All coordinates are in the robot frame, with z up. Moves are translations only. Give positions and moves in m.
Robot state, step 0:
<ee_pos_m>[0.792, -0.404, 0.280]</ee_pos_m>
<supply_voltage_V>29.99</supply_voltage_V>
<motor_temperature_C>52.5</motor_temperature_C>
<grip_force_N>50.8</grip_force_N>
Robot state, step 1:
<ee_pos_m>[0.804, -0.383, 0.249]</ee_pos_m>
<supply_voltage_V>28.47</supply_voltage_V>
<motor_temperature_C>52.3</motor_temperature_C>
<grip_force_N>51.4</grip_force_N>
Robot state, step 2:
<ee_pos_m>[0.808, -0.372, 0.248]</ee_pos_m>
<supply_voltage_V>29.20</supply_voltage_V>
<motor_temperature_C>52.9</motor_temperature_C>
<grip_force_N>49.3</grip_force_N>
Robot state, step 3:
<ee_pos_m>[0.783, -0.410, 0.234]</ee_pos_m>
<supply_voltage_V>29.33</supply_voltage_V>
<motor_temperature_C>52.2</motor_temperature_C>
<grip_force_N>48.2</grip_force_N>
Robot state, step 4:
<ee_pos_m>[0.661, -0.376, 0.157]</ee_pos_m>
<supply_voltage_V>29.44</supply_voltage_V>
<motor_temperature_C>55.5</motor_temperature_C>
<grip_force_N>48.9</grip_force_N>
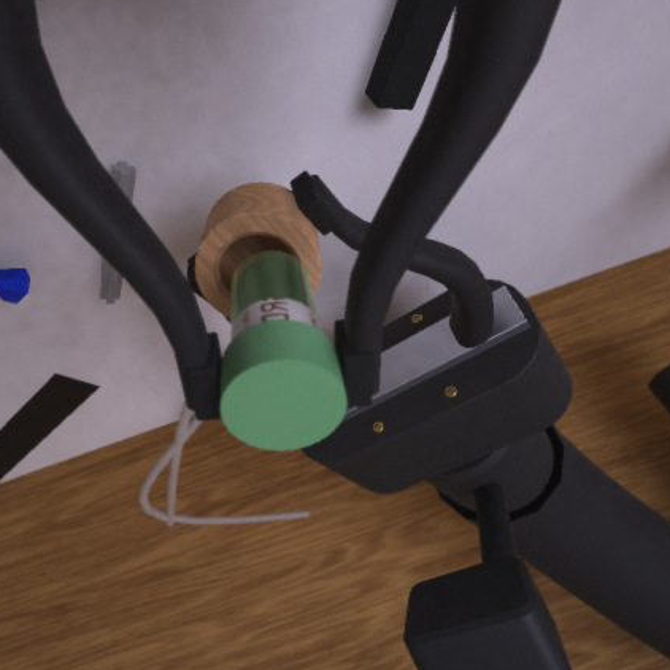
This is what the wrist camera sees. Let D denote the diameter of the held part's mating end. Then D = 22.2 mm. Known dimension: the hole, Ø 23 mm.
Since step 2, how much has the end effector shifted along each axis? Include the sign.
[-0.147, -0.004, -0.091]
